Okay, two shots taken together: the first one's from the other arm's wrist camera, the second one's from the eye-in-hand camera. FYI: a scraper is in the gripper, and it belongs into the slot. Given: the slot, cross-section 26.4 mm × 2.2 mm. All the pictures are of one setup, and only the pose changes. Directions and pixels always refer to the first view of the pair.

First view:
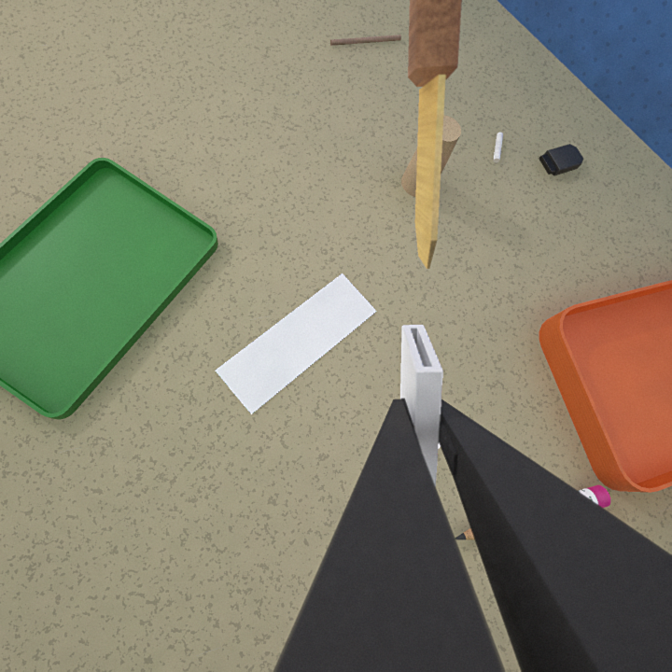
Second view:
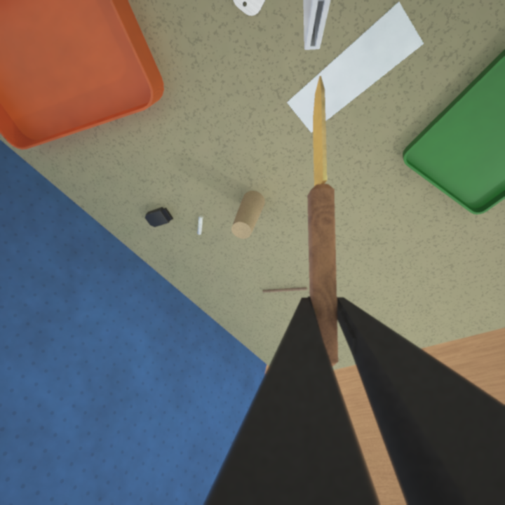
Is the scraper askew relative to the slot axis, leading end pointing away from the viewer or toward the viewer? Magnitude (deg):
0 degrees

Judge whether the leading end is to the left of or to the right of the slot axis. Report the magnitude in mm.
0 mm

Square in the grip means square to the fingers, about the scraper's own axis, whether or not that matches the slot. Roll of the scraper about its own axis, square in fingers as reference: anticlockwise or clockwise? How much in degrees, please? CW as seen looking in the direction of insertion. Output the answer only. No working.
0 degrees

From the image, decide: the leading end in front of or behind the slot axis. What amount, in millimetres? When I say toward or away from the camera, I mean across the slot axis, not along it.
0 mm

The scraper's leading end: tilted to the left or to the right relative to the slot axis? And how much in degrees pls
0 degrees

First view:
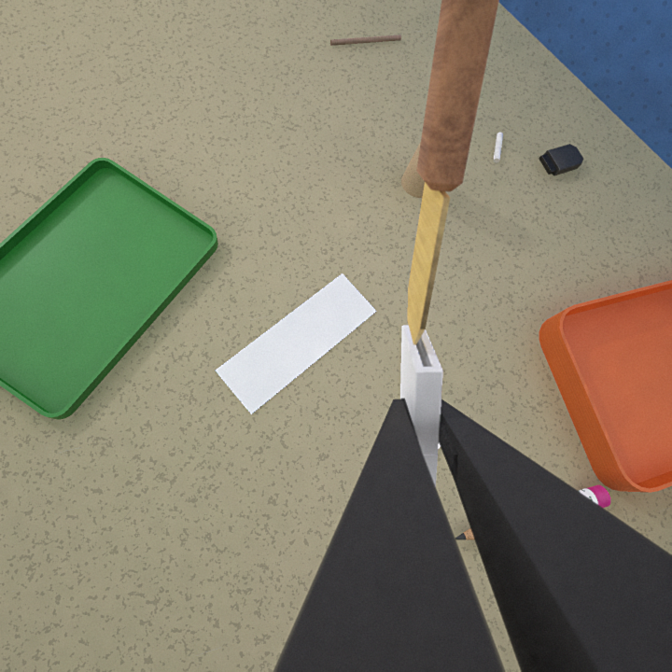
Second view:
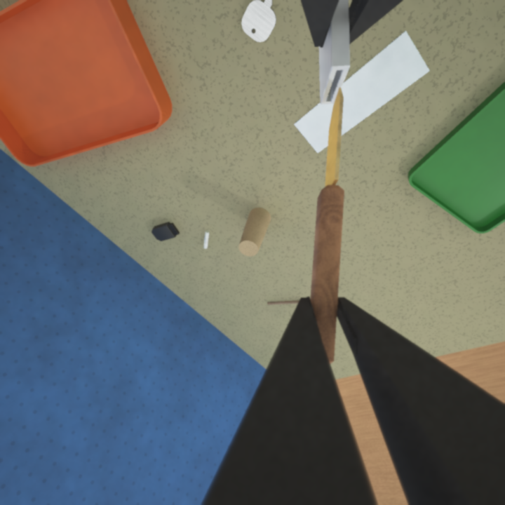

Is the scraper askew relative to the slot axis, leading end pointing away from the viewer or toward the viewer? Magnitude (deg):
6 degrees away

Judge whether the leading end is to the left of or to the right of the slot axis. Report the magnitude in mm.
3 mm left

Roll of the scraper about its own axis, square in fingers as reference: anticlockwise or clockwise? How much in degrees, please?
0 degrees

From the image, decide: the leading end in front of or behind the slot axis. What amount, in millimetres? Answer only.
3 mm behind

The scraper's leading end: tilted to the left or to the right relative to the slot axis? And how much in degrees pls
7 degrees left

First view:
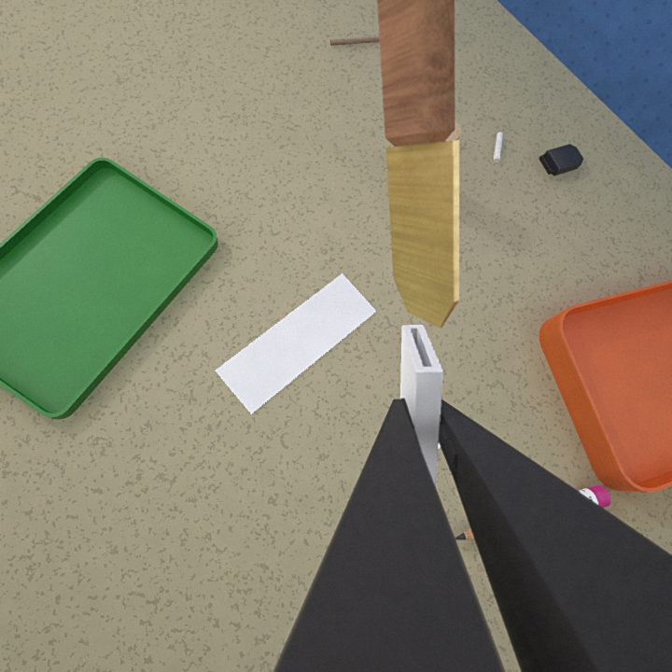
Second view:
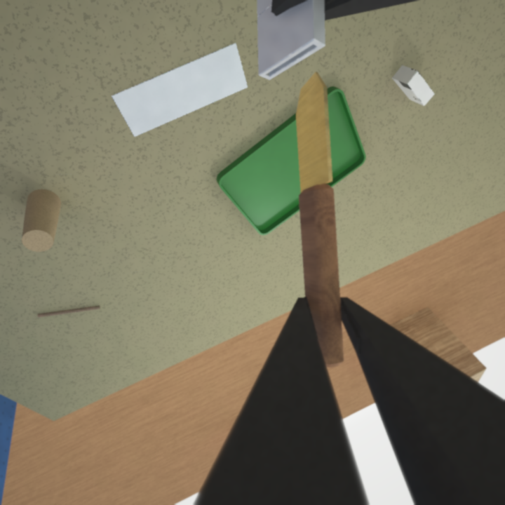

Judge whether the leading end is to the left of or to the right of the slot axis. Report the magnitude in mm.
1 mm right

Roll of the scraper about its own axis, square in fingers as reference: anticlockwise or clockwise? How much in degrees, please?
18 degrees clockwise

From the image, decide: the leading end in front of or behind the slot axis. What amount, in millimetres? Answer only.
9 mm in front

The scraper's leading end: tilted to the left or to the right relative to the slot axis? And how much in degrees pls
4 degrees right

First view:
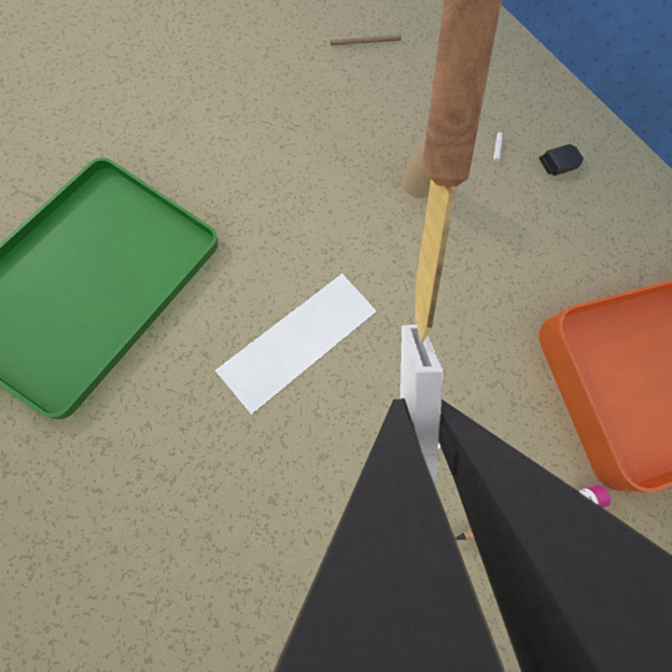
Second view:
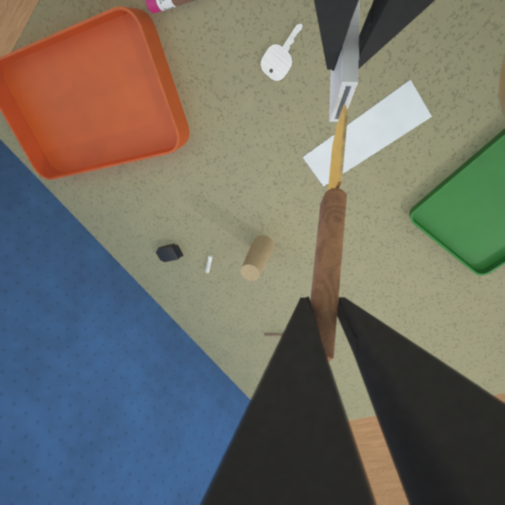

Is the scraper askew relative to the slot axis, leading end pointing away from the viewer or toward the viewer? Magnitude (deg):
7 degrees away

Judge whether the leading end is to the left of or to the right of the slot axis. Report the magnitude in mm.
1 mm left

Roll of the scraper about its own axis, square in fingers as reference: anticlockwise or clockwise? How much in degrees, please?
3 degrees clockwise

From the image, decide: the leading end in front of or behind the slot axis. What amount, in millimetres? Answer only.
3 mm behind

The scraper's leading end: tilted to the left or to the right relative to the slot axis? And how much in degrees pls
6 degrees left

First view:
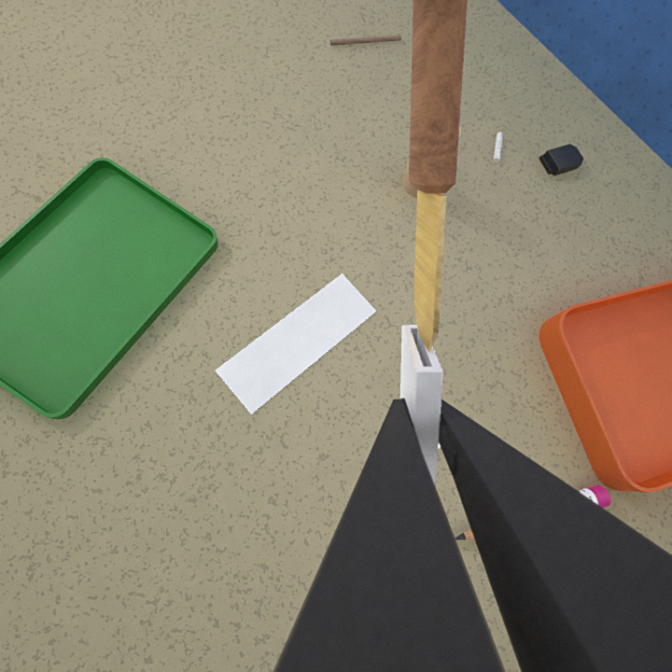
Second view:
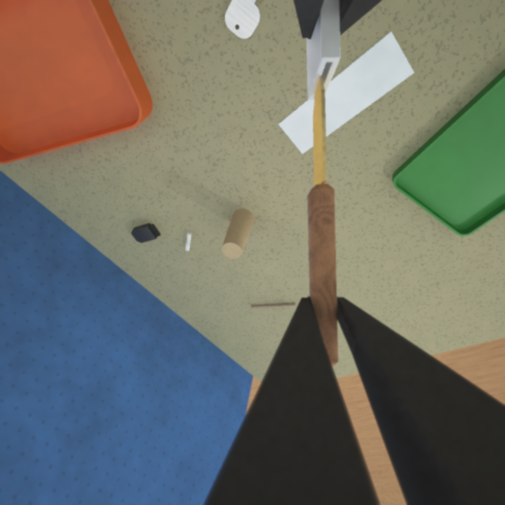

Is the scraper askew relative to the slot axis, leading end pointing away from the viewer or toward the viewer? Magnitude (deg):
0 degrees

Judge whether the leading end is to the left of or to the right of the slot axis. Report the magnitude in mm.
1 mm right

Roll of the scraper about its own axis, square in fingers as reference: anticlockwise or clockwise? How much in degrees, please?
0 degrees

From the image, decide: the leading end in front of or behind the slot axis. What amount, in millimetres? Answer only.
2 mm behind

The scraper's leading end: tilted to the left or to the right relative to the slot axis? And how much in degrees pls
0 degrees
